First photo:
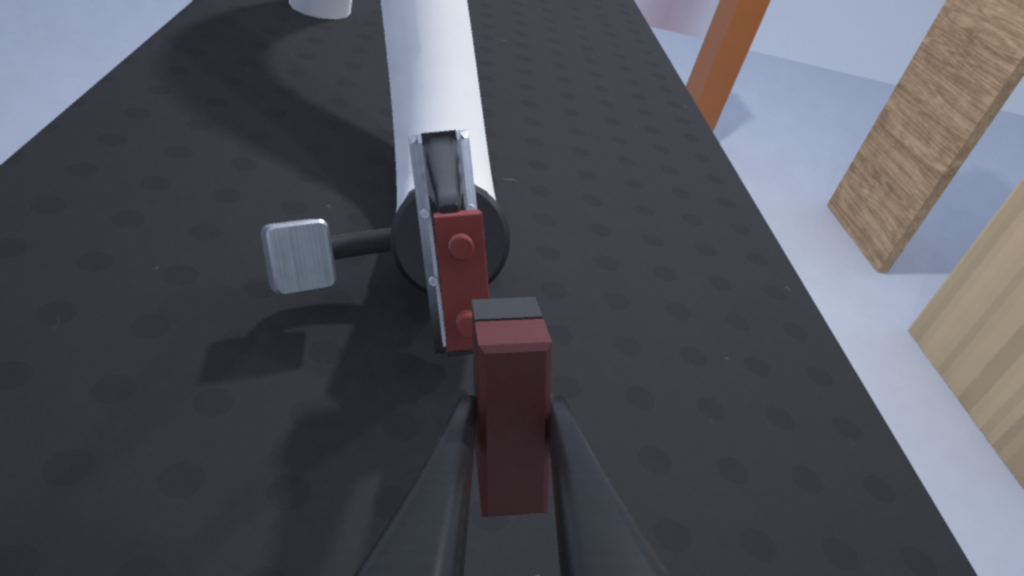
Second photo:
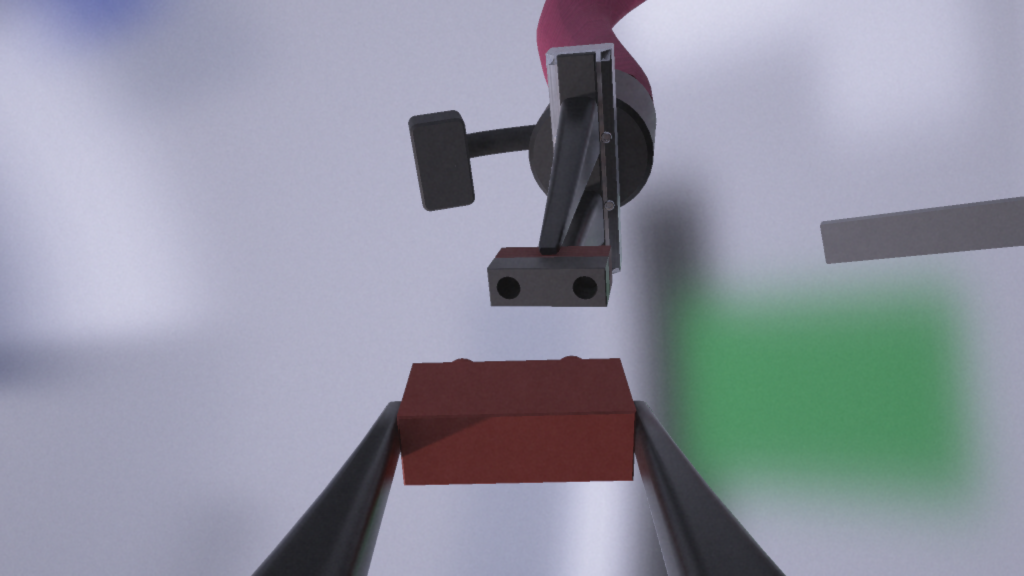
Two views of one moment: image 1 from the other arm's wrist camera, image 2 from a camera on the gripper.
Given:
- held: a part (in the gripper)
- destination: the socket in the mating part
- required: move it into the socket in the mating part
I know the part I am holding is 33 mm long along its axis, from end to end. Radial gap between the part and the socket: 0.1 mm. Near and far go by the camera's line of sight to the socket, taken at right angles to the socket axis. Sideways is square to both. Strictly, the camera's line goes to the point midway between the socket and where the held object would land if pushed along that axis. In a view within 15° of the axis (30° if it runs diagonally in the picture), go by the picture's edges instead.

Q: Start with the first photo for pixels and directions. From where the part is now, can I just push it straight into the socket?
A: No. Swing the part's tail end 12 degrees toward the viewer, pivoting on its leading end. Roll it 3 degrees anticlockwise, as seen from its tail end. Shift the part 6.2 mm to the right and 3.9 mm toward the viewer. Then guide it straight in.

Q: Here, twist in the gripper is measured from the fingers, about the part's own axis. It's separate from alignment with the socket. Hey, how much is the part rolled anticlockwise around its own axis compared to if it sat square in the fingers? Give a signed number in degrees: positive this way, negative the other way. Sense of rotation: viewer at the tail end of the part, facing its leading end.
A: 1

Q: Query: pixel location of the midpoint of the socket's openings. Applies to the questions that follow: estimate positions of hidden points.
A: (503, 377)

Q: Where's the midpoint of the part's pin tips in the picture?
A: (465, 288)

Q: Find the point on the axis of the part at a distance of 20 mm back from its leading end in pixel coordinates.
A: (463, 278)

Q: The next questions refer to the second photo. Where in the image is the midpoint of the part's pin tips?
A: (517, 370)

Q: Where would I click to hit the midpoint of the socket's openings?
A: (546, 287)

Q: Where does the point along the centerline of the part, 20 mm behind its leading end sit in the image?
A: (517, 415)

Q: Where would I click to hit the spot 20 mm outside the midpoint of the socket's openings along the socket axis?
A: (535, 311)

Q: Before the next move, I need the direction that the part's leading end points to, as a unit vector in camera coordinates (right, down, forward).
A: [0.00, -0.36, 0.93]

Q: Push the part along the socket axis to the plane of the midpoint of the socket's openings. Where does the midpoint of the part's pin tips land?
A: (559, 271)

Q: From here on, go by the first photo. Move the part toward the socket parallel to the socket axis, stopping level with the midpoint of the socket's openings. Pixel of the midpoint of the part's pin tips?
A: (479, 397)

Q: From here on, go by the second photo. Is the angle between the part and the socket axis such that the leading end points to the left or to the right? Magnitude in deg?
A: 11 degrees left

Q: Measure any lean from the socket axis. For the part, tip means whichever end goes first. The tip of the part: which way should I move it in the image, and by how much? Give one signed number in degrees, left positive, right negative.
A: -11°
